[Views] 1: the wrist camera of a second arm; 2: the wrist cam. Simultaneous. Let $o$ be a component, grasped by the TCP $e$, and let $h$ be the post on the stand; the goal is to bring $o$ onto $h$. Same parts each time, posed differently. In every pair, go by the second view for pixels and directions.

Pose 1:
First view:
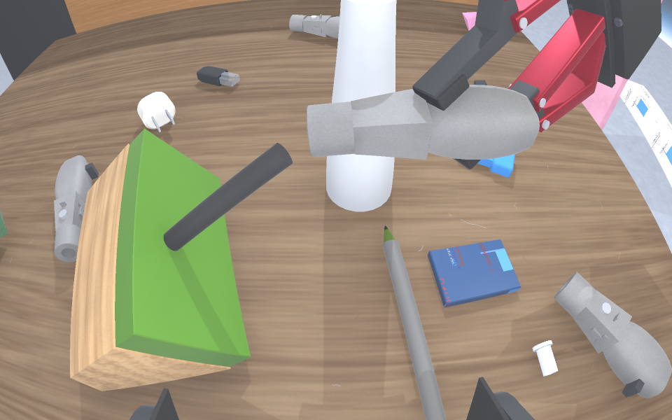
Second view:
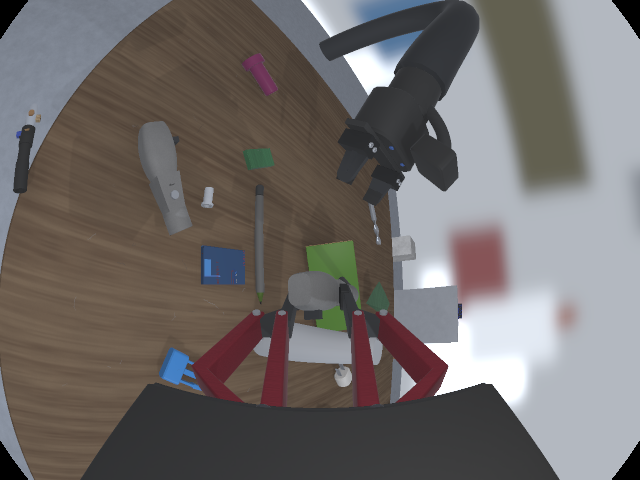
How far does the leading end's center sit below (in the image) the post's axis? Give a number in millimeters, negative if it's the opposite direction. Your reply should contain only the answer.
3.4

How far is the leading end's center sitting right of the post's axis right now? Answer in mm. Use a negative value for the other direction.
-0.9

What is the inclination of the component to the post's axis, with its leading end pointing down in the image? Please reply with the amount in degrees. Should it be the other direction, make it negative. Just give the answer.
12

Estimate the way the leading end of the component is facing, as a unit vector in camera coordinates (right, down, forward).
[0.46, 0.25, 0.85]

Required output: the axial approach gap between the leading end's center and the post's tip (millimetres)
12.2 mm

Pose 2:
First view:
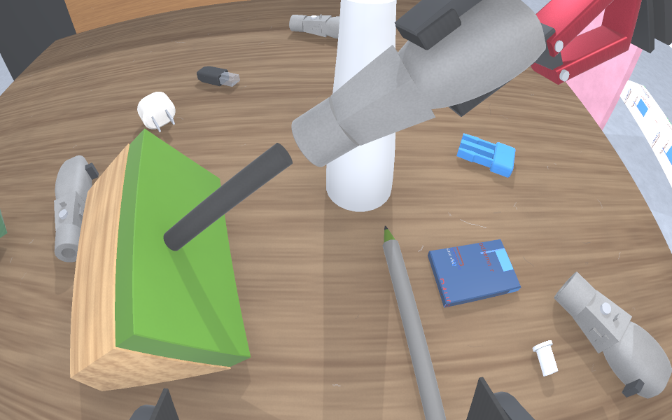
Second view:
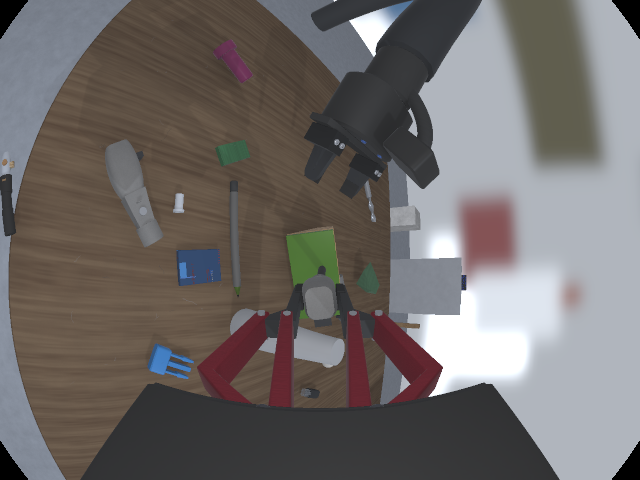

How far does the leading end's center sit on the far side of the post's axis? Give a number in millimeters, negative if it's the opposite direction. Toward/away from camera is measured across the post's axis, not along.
-4.3

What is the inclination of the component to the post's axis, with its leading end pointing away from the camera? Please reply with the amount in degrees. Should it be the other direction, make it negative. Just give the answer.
10

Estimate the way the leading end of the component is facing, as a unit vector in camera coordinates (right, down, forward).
[0.00, 0.05, 1.00]

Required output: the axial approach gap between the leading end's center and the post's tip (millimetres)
10.6 mm

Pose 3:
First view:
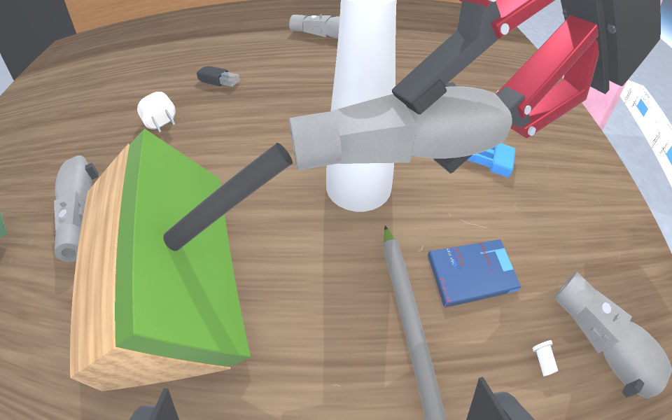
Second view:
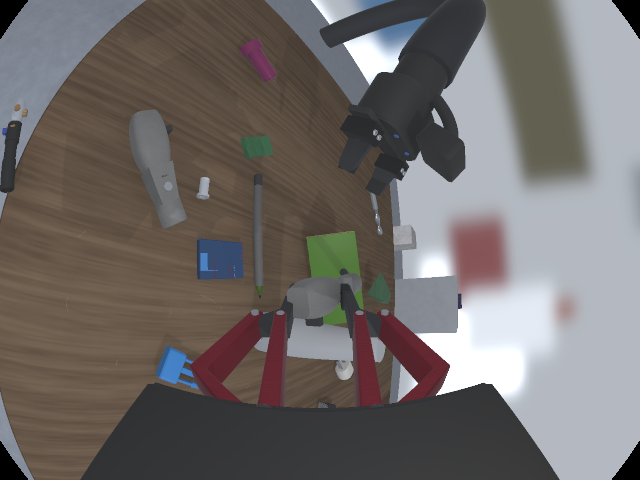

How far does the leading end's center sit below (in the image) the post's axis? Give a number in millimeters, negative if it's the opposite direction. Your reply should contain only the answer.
-0.4

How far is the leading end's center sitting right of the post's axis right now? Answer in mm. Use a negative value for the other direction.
1.3

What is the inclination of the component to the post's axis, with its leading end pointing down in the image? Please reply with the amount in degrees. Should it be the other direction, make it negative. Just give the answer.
1

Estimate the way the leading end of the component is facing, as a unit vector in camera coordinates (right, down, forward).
[0.51, 0.01, 0.86]

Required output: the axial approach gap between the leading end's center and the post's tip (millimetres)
5.1 mm

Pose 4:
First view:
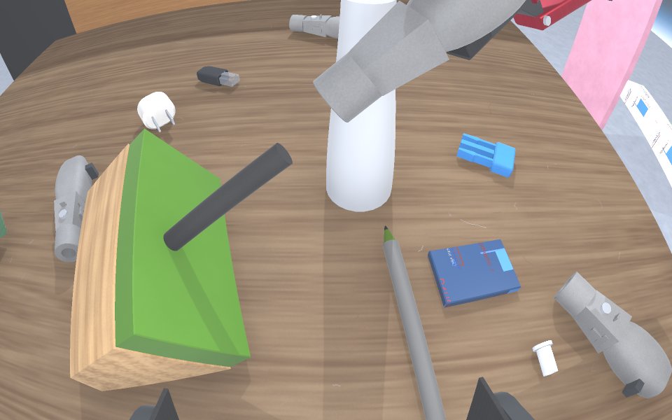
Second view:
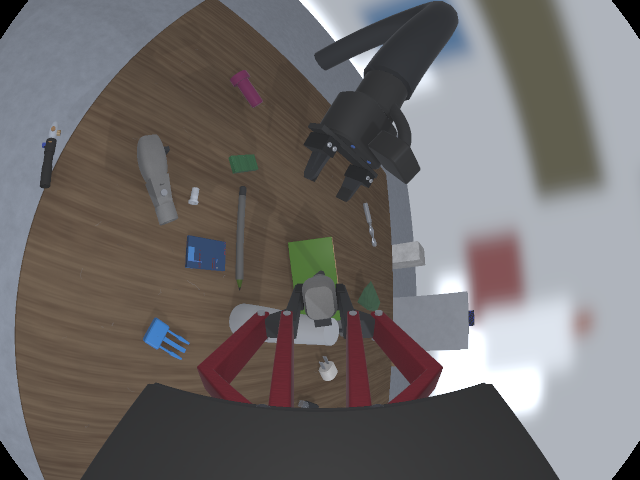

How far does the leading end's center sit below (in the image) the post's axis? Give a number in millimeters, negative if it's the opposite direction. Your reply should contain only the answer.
3.2

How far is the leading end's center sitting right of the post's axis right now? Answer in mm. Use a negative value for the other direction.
4.5

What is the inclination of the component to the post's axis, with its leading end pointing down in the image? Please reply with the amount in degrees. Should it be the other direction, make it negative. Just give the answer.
-1

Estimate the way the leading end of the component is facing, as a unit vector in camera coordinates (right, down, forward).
[0.00, 0.05, 1.00]

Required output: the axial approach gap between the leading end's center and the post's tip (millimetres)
25.2 mm

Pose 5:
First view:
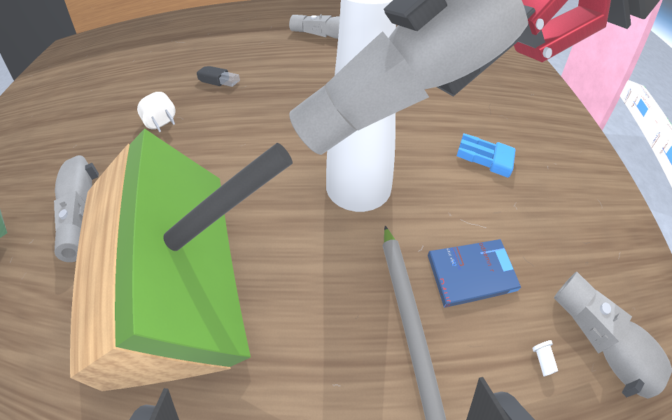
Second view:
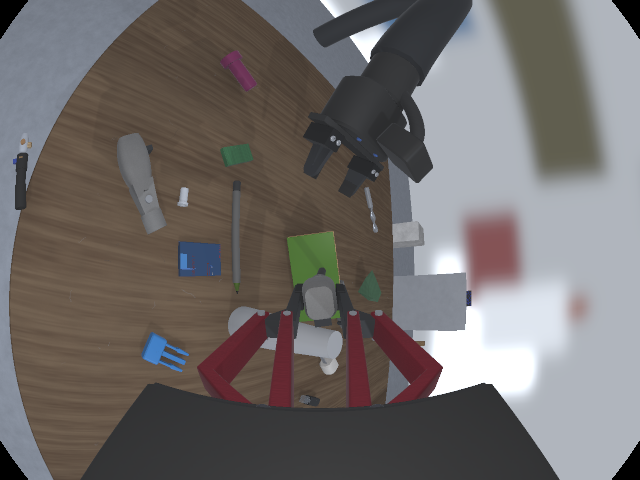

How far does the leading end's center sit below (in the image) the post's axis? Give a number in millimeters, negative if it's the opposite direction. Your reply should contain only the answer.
0.0

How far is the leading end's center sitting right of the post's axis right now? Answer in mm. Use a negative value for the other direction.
1.7

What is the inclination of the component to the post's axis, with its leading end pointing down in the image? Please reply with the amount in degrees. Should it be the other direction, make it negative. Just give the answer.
5

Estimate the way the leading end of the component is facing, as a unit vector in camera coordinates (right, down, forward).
[0.00, 0.05, 1.00]

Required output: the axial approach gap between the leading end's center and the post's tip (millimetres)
11.8 mm

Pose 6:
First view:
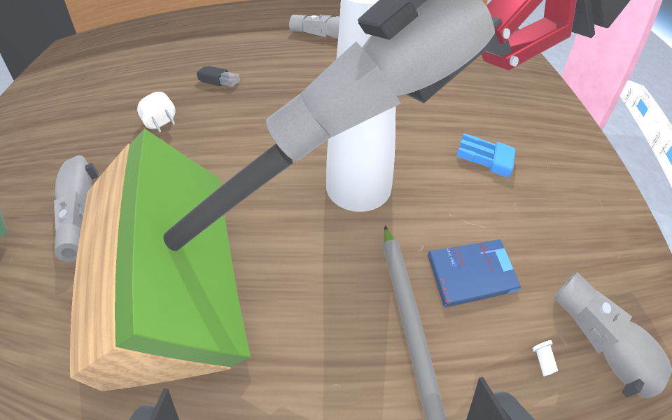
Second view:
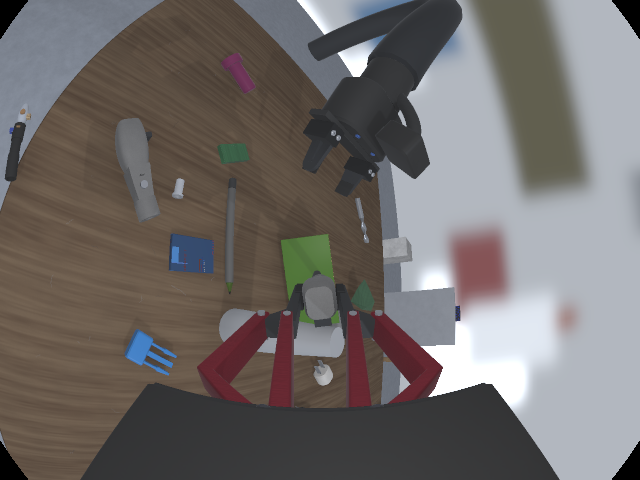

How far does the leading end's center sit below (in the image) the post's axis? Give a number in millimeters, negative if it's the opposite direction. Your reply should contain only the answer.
2.9

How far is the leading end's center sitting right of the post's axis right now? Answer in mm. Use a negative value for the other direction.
3.6

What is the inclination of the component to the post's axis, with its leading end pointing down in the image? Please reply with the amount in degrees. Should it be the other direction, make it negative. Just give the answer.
0

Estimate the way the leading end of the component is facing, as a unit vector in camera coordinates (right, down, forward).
[0.00, 0.05, 1.00]

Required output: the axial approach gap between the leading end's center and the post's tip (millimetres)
2.4 mm
